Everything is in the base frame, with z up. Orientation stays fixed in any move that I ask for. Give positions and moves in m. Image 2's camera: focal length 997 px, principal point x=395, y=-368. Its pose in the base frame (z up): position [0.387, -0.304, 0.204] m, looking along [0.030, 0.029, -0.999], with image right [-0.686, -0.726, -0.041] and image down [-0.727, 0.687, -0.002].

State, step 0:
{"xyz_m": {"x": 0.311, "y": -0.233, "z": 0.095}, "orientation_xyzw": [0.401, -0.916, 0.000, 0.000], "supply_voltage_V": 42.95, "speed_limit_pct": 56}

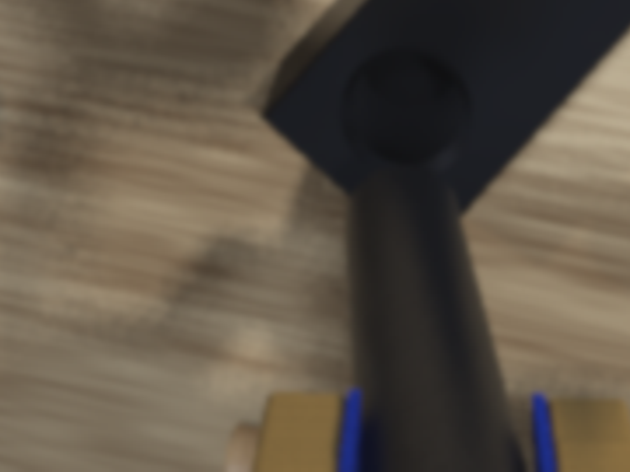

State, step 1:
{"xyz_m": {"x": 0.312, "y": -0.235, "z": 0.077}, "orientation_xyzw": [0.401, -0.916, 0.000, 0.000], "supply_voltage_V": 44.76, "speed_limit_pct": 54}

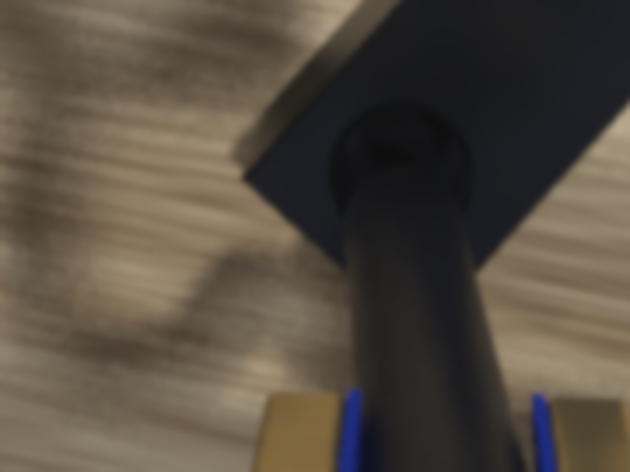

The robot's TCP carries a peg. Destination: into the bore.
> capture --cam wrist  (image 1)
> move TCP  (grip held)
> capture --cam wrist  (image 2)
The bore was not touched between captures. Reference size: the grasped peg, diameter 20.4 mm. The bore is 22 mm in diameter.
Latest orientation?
[0.401, -0.916, 0.000, 0.000]
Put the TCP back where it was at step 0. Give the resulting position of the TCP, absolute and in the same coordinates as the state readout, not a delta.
{"x": 0.311, "y": -0.233, "z": 0.095}
